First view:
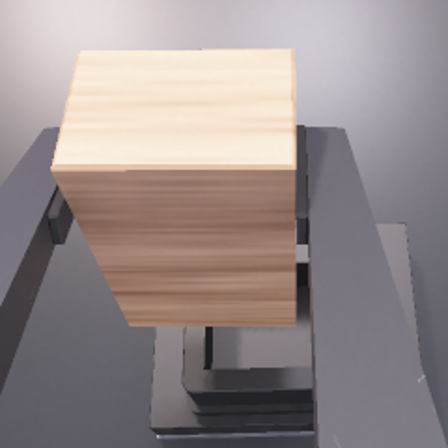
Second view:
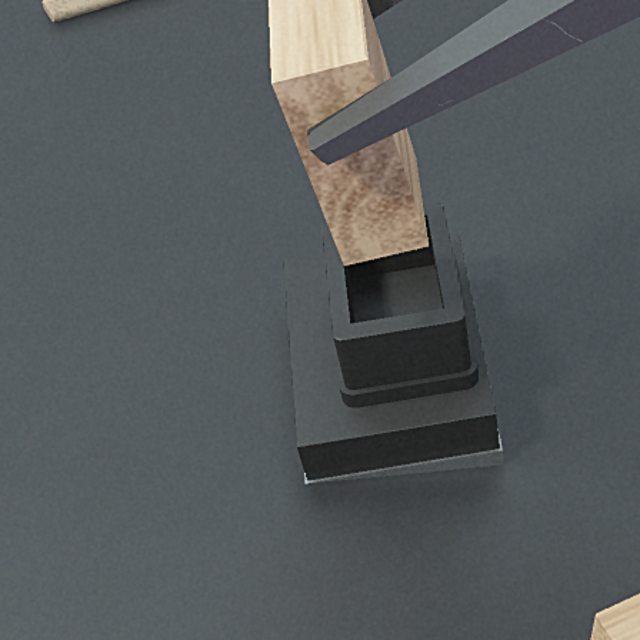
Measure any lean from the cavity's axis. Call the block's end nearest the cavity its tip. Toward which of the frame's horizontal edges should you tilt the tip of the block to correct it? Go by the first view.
Toward the top edge

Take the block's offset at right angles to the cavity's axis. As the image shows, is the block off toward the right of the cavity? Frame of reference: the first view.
No

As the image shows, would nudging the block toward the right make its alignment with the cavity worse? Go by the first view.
No

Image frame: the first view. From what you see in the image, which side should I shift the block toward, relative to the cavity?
The right

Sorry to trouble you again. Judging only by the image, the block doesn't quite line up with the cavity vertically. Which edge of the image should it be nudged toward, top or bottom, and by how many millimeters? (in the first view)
Top, 1 mm

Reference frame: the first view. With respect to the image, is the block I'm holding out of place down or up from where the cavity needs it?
down

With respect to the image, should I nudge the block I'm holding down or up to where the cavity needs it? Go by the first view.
up
